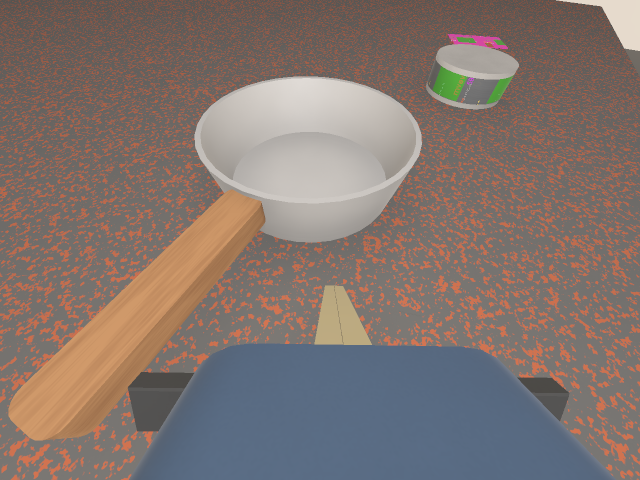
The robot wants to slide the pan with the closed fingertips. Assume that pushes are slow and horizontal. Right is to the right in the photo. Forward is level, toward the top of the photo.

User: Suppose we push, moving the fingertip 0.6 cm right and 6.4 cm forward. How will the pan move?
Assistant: It slides, and turns counterclockwise by about 10° (seen from above).

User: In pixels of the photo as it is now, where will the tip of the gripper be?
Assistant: (339, 204)

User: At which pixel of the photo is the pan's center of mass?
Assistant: (305, 166)

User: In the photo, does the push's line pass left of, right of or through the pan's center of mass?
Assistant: Right of it
